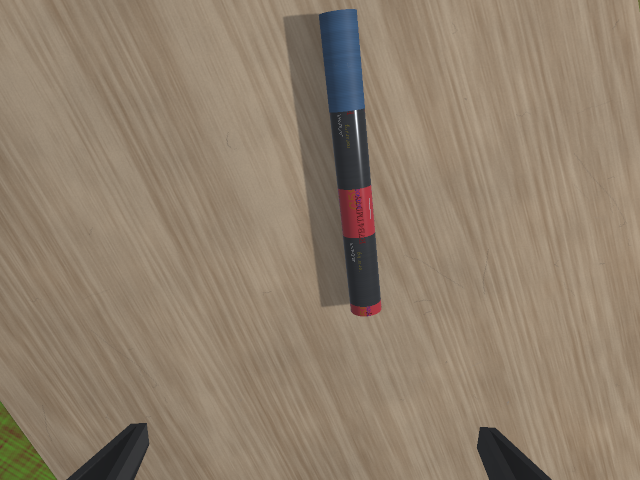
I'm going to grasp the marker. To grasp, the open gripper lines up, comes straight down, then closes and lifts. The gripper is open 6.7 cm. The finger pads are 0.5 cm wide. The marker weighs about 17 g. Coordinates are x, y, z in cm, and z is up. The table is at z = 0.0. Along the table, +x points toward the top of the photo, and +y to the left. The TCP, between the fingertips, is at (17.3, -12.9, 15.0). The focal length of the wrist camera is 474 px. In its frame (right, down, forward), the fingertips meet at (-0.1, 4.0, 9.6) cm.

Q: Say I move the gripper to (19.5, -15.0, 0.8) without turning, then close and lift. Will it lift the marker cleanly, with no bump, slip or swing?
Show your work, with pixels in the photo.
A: Open fingertips: (291, 181) and (432, 184)
Their height above the table: 0.8 cm
Way in: clear.
The fingers overlap it by 0.8 cm from their tips.
Width at the pads: 1.6 cm
Once gripped, the pads press on it about 5° from head-on.
Weight: about 17 g
Center of mass: (353, 174), 0.4 cm horizontally from the middle of where it's gripped
The pads can hold that.
Answer: Yes
